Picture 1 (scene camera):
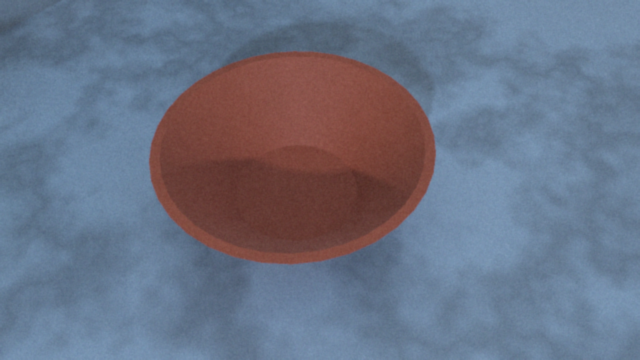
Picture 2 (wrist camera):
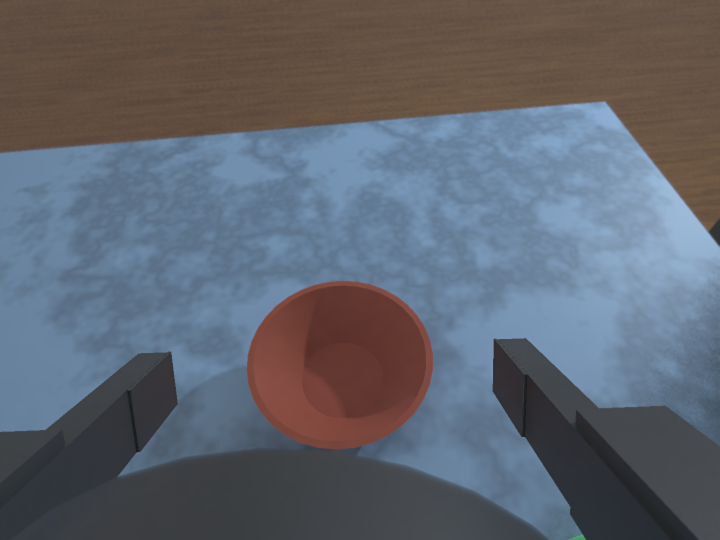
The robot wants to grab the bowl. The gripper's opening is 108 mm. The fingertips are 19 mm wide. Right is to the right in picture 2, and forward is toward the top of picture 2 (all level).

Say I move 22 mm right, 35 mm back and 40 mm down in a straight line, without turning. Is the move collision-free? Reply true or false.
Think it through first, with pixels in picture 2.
Path of the gripper's tip: (333, 371) to (400, 512)
Height above the table: 105 mm to 65 mm
Nothing is in the way.
Answer: true
